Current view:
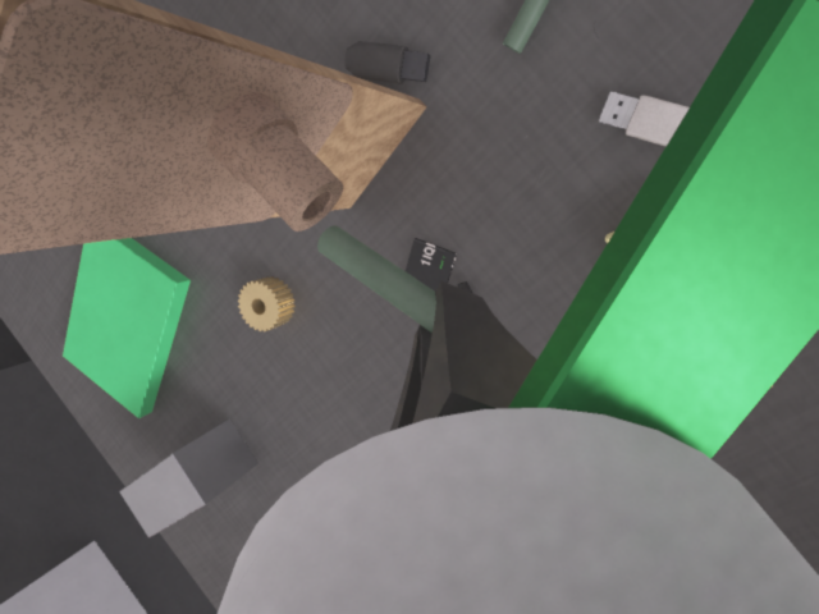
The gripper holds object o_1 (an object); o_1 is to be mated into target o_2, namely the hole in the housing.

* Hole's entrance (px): (317, 206)
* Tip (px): (329, 239)
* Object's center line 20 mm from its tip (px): (379, 274)
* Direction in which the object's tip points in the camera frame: [-0.74, -0.53, 0.42]
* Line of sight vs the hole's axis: 68°
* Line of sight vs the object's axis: 54°
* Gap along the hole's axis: 10 mm
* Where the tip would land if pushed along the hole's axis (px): (306, 214)
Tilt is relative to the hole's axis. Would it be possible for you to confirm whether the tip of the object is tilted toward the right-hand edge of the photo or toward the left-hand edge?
It is tilted toward the left-hand edge.
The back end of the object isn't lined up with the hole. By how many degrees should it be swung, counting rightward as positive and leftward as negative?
-10°
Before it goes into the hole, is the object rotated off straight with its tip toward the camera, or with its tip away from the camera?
It's rotated with its tip away from the camera.
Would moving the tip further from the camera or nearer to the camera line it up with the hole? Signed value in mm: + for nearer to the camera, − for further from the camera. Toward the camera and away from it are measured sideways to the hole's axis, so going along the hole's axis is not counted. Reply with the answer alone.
-1
